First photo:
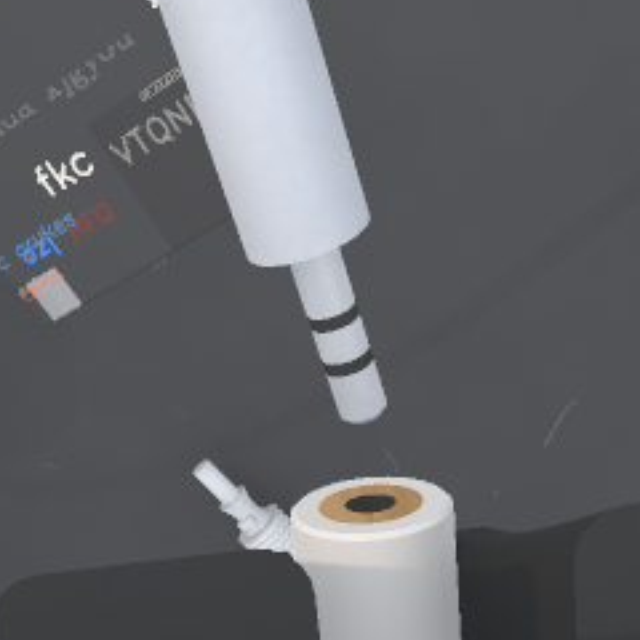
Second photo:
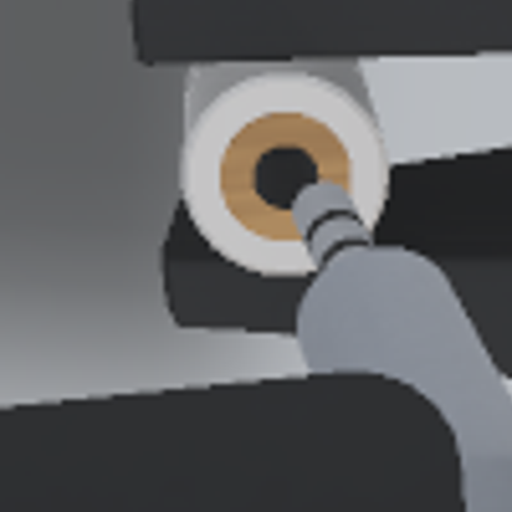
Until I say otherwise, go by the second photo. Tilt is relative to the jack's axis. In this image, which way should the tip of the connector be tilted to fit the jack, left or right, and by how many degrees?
Right, 10 degrees
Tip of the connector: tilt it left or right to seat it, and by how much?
Right by 10°
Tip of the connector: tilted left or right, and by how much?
Left by 10°
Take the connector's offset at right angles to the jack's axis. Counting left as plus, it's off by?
-1.8 mm
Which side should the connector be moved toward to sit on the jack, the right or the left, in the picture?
left
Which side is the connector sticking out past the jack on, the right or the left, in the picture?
right
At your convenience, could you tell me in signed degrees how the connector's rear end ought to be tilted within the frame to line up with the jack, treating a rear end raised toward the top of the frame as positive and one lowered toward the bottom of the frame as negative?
+12°
